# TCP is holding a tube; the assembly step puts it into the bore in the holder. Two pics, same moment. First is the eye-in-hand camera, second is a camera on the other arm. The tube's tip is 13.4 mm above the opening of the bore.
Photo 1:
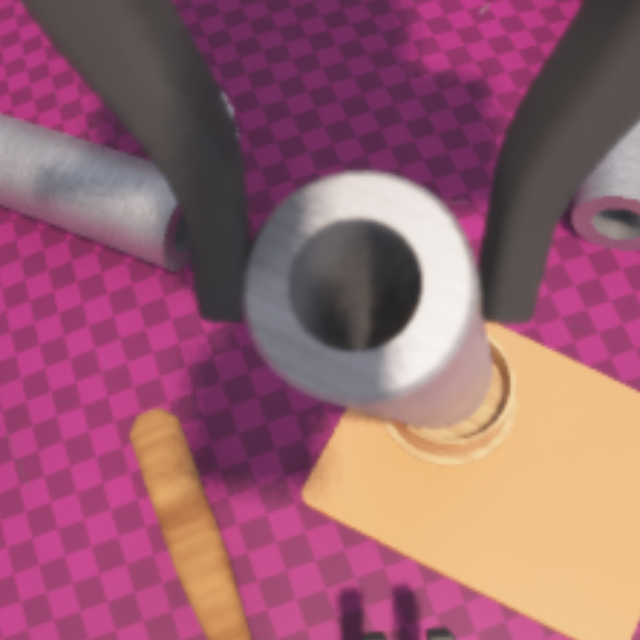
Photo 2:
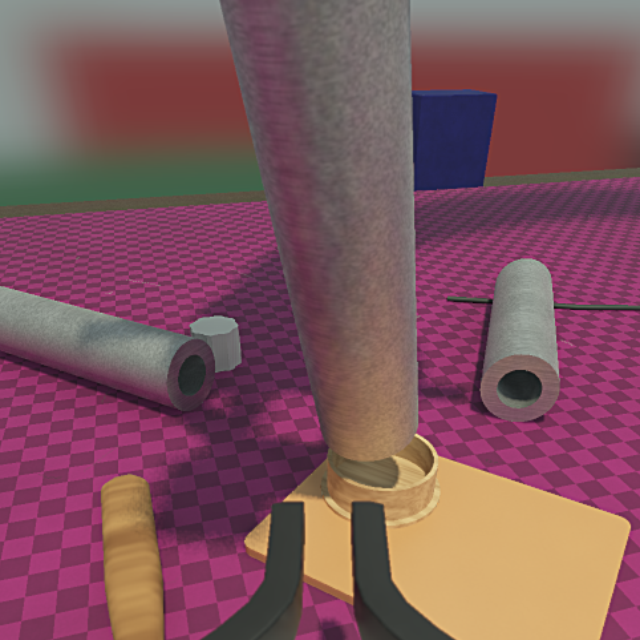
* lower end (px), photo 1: [434, 370]
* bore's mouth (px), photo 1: [450, 381]
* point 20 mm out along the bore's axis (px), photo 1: [455, 350]
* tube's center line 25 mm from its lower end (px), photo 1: [424, 360]
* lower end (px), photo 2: [369, 422]
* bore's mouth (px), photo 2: [382, 455]
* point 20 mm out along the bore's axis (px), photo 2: [387, 398]
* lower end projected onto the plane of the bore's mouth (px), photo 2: [366, 460]
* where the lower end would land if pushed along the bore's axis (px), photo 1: [432, 390]
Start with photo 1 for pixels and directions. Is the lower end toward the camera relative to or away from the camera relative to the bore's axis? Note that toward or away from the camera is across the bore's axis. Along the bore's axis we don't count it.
toward
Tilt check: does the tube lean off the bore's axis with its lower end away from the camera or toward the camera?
away
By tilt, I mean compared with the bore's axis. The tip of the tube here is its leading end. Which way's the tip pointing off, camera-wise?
Away from the camera.
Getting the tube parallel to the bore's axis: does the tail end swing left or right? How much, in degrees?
5 degrees right
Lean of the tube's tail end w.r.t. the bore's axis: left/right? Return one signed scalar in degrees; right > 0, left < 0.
-5
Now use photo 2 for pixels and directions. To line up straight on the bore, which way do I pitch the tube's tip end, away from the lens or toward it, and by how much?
Toward the lens, 17°
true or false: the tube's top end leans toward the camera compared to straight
true
